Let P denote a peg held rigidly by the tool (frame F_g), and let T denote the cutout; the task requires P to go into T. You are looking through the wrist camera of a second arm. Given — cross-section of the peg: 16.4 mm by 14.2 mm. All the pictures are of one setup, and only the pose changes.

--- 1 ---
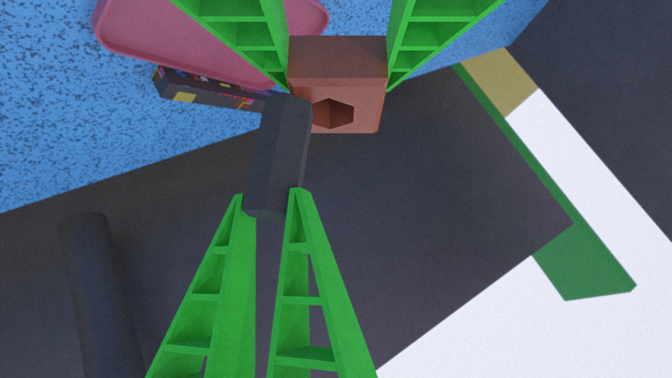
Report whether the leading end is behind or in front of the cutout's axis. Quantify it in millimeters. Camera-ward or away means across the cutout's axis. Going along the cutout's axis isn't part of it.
in front, 5.5 mm
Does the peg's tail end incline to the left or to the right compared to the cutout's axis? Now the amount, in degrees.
left, 7°
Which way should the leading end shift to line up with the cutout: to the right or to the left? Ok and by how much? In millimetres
right, 12.8 mm
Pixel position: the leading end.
(290, 106)

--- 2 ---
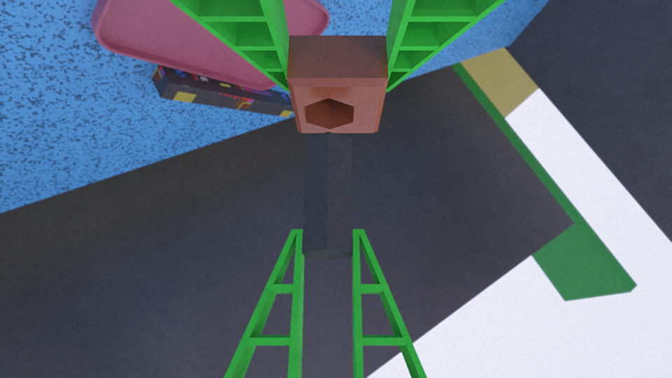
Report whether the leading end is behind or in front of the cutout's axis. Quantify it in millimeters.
0.0 mm
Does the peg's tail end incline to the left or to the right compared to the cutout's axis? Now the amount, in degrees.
0°
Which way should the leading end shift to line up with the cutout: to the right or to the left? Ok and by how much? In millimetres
0.0 mm
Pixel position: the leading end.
(329, 144)

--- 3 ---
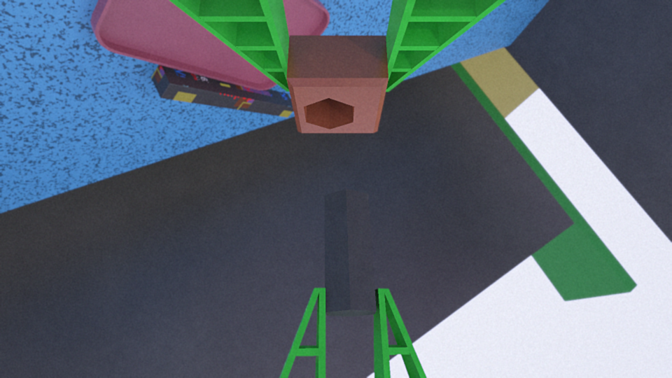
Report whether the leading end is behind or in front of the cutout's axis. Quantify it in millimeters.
behind, 9.4 mm
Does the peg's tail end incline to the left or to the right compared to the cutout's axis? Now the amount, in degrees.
right, 1°
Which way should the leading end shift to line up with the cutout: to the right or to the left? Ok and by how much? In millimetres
left, 5.8 mm
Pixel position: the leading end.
(346, 199)

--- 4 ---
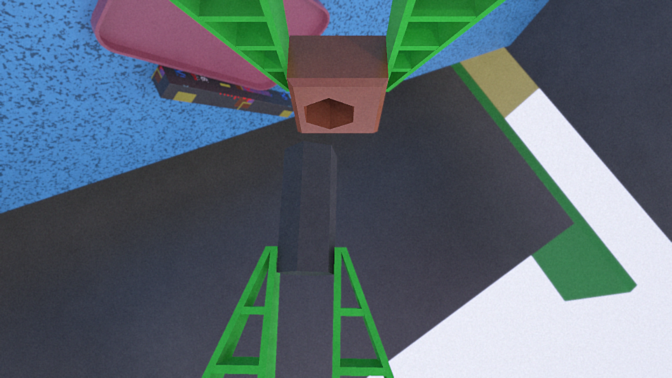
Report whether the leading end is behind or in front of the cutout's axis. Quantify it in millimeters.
in front, 4.9 mm
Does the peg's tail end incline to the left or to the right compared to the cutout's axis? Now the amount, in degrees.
left, 1°
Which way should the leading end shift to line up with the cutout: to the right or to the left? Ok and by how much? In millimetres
right, 5.5 mm
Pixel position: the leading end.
(311, 152)

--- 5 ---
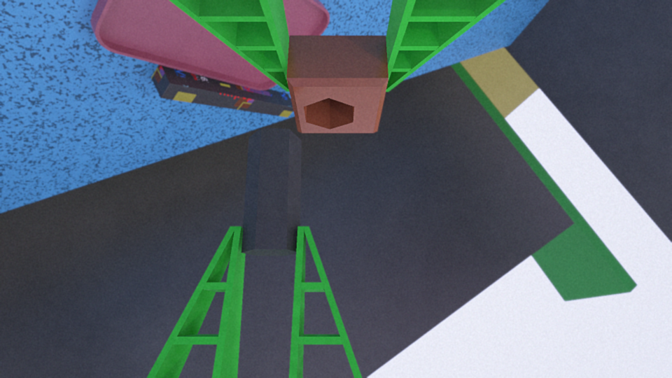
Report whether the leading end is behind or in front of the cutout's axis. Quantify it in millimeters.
in front, 1.0 mm
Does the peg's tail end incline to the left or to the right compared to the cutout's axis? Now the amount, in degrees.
right, 2°
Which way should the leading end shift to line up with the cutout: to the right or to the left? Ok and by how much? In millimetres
right, 17.2 mm
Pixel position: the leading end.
(275, 138)

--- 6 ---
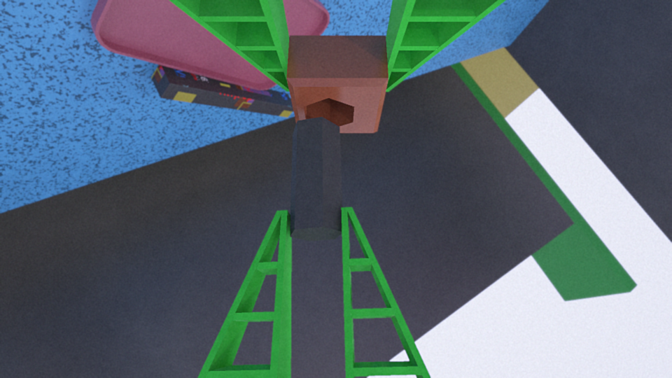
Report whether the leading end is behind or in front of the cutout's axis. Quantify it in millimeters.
behind, 1.6 mm
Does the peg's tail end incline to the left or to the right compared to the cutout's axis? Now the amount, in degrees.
right, 1°
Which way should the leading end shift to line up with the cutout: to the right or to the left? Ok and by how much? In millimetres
right, 4.4 mm
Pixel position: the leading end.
(315, 130)

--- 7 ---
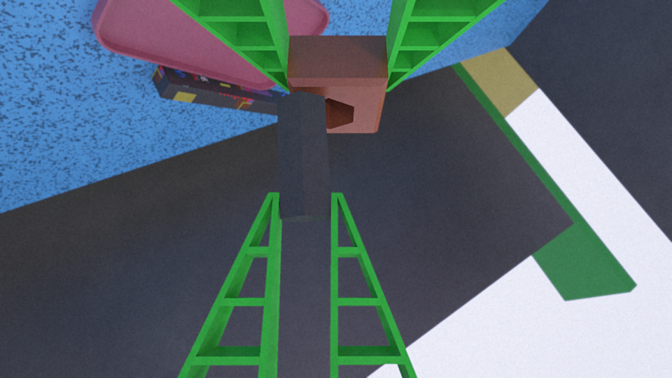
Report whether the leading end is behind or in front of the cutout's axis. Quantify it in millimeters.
in front, 8.9 mm
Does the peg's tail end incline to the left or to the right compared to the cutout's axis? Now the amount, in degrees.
right, 4°
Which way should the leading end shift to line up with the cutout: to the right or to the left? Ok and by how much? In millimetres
right, 8.9 mm
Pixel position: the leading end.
(301, 103)

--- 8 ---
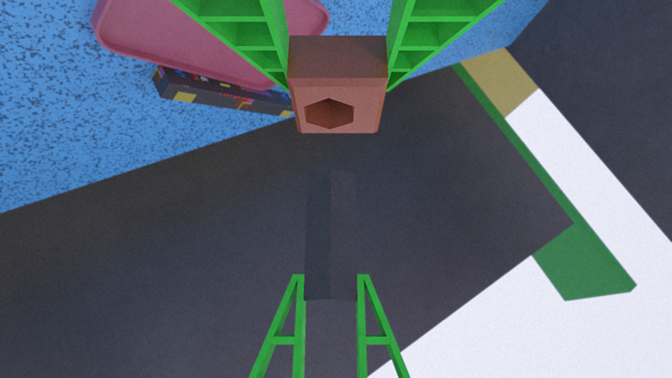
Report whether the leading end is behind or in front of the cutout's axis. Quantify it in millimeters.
in front, 0.5 mm
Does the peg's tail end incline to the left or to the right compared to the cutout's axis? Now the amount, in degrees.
0°
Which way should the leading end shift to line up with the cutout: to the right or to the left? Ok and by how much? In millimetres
left, 0.9 mm
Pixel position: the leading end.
(331, 179)
